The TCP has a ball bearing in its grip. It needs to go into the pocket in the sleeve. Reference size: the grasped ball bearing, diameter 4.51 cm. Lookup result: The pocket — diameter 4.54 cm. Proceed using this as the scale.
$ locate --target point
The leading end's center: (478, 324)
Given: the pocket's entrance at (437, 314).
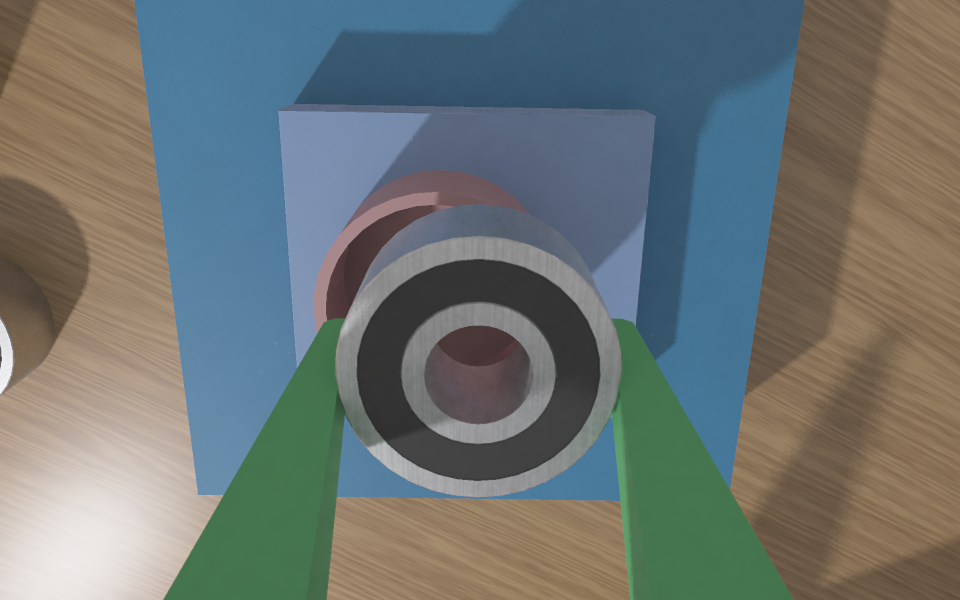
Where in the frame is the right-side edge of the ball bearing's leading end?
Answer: (599, 333)
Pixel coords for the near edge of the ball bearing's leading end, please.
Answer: (488, 204)
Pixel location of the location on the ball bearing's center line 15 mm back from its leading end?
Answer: (478, 357)
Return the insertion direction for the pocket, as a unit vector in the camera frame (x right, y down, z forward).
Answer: [0.00, -0.34, 0.94]
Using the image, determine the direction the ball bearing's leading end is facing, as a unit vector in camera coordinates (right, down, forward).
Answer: [0.00, -0.34, 0.94]
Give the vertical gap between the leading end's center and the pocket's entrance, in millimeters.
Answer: 15 mm
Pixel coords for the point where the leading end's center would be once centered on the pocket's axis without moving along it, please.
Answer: (432, 341)
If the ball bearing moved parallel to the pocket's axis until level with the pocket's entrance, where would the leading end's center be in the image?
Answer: (478, 297)
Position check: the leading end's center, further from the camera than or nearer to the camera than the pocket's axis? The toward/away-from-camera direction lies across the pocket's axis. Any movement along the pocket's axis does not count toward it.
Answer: nearer
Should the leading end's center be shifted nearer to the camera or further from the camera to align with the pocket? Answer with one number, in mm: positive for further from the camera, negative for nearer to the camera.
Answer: 4
